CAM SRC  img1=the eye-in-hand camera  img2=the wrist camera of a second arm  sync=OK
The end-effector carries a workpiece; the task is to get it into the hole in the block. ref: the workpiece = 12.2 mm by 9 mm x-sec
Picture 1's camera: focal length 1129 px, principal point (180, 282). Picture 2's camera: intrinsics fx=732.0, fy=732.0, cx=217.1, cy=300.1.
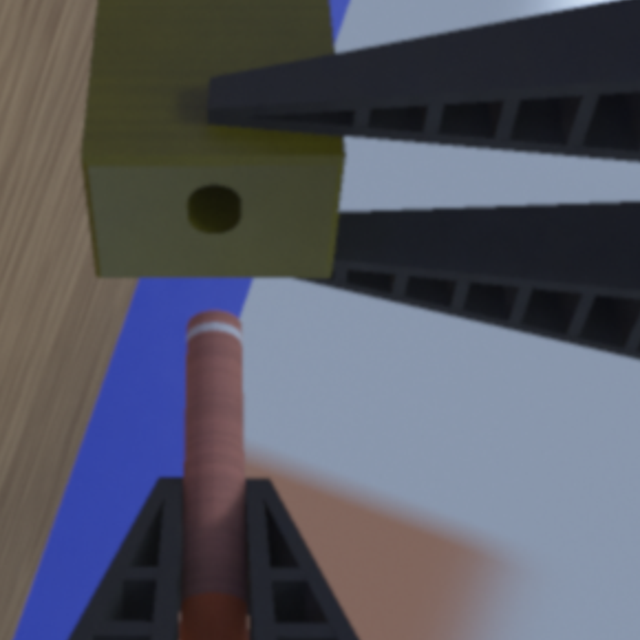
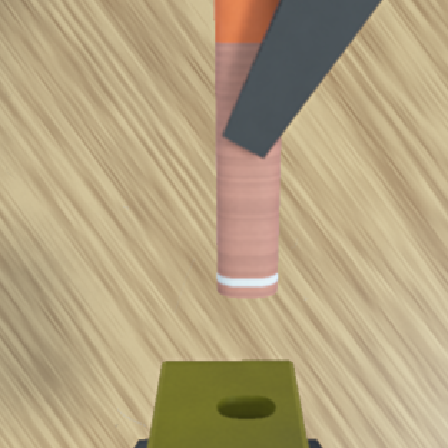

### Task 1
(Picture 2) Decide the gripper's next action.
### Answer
It's lined up and straight, so guide it straight in.
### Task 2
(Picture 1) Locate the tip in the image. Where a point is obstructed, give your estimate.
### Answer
(214, 333)
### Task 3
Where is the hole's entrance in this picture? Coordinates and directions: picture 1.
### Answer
(214, 210)
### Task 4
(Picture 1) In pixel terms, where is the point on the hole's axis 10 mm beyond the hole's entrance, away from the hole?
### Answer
(214, 252)
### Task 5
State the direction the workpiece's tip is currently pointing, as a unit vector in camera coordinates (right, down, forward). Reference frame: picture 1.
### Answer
[0.02, -0.77, 0.64]
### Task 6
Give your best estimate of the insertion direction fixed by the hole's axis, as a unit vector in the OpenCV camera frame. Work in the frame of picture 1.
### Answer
[0.02, -0.77, 0.64]
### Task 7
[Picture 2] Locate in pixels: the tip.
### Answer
(247, 289)
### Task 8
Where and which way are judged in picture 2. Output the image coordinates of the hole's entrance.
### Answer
(246, 406)
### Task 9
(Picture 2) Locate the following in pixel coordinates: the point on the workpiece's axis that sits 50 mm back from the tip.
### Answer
(249, 24)
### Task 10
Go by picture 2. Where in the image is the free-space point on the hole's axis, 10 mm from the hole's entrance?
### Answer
(246, 365)
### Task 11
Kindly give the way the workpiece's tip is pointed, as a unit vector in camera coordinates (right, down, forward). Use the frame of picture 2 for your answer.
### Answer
[0.01, 0.92, 0.39]
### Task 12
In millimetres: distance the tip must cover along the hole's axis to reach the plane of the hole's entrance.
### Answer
27 mm
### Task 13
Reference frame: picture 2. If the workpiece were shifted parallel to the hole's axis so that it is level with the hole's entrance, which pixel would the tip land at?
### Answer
(246, 406)
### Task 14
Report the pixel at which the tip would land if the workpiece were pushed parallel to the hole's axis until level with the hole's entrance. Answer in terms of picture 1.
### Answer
(214, 210)
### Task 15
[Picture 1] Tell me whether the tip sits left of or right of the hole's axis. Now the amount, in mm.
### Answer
0 mm
